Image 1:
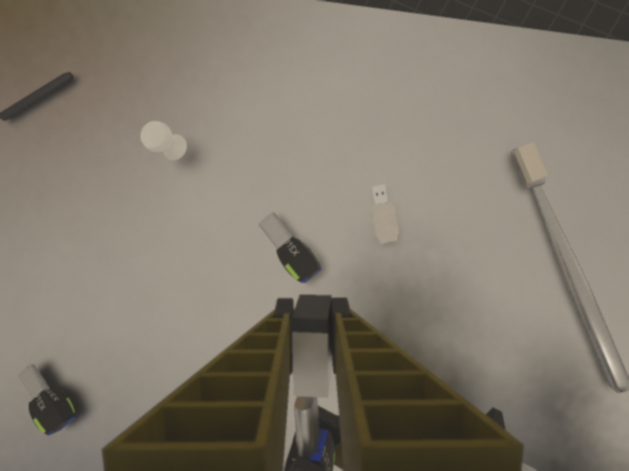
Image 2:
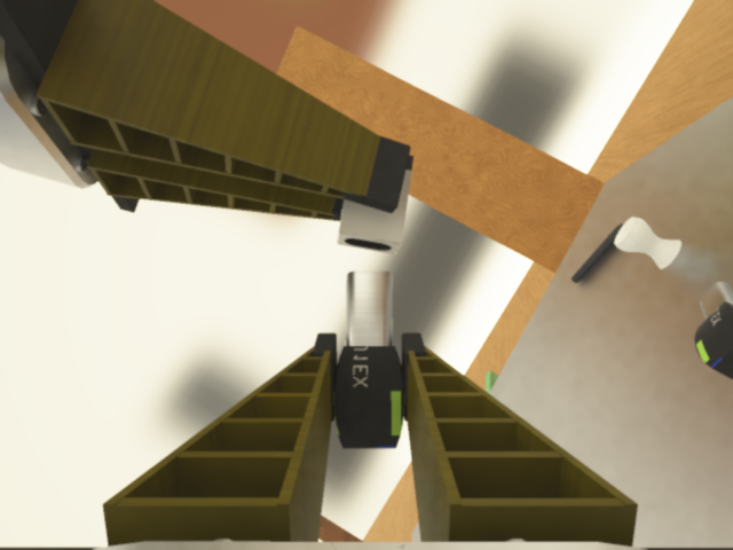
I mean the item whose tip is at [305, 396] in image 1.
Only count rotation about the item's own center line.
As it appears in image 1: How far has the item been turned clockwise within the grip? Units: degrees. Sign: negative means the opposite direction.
0
